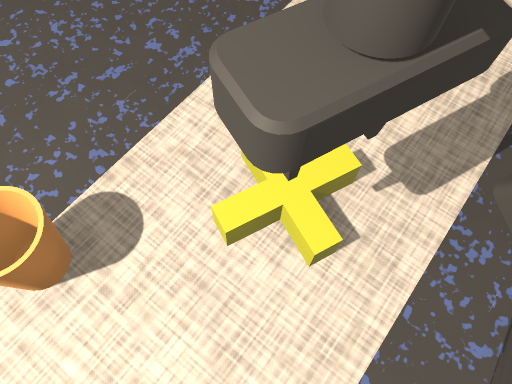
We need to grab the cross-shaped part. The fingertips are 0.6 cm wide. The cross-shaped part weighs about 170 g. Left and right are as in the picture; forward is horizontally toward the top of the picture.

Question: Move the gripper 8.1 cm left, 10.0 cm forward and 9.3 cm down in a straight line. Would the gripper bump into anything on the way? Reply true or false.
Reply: false
